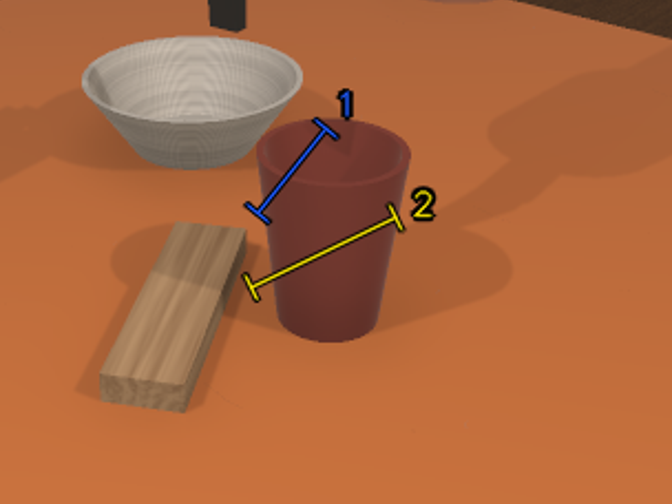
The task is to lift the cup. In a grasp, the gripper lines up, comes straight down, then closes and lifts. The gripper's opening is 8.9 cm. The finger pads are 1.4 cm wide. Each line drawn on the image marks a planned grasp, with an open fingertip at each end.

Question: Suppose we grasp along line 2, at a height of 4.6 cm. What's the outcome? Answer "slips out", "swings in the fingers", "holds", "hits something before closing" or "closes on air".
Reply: hits something before closing
